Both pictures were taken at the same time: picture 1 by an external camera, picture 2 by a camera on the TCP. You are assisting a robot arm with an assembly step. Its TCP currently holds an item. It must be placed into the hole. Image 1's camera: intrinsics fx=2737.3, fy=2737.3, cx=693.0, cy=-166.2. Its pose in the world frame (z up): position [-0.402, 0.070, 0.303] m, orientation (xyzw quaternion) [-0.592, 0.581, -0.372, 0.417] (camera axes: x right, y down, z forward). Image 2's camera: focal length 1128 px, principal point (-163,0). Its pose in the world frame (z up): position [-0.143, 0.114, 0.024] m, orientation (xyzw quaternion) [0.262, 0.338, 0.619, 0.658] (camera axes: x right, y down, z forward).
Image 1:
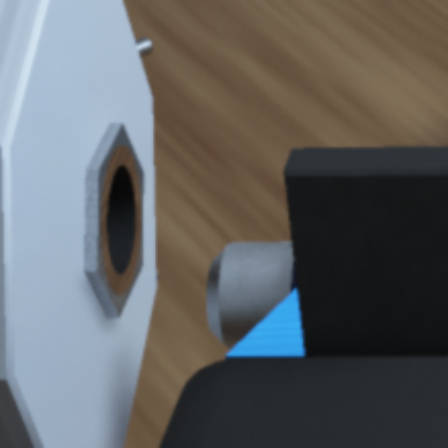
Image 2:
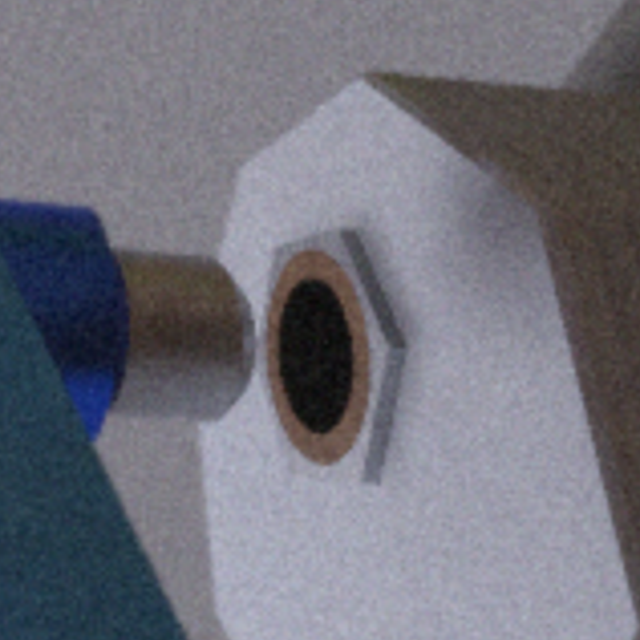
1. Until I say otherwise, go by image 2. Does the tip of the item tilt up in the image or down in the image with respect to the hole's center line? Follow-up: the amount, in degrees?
1° down

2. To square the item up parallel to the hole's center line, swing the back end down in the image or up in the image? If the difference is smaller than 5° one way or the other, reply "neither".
neither

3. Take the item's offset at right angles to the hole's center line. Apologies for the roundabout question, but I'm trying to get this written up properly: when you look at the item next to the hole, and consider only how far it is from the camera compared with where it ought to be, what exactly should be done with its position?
Move it farther from the camera
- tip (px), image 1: (214,296)
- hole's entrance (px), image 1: (121,219)
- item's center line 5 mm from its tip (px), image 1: (251,295)
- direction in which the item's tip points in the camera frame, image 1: [-1.00, 0.03, 0.05]
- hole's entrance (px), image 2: (313,354)
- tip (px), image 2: (231,340)
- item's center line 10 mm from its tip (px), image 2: (122,330)
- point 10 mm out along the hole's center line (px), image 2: (216,346)
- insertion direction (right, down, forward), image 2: [0.99, 0.10, 0.07]
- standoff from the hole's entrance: 13.1 mm
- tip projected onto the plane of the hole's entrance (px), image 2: (371,351)
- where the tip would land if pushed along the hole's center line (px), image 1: (119,297)
